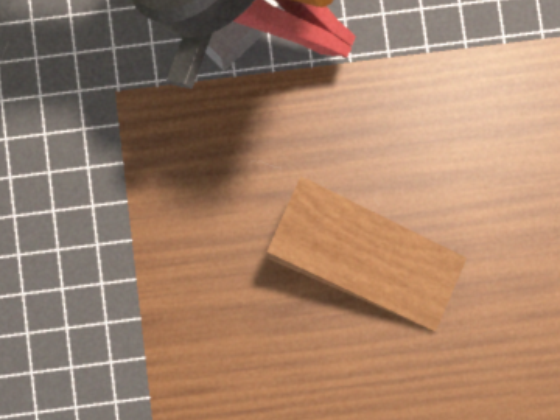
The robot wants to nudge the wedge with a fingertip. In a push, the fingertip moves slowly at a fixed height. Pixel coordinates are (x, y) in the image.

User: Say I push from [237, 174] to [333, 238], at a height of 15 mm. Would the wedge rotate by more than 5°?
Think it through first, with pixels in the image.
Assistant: In the image, it goes mostly right.
The center of mass is at [344, 246].
The push's line passes through the center of mass.
Pushing right, through the center of mass, slides it with almost no turn.
Answer: No
